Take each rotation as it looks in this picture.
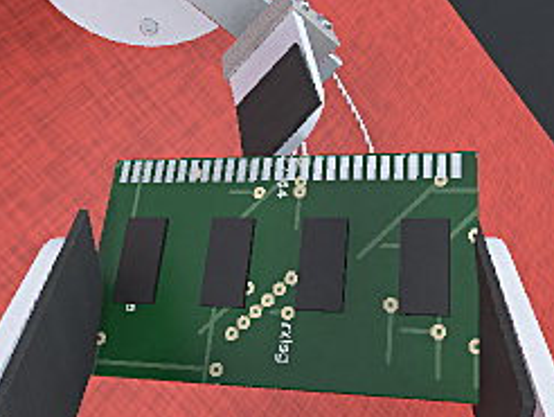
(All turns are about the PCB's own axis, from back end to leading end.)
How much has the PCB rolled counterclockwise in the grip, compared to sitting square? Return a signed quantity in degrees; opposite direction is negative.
16.0
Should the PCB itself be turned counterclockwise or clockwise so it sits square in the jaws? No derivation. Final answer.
Clockwise
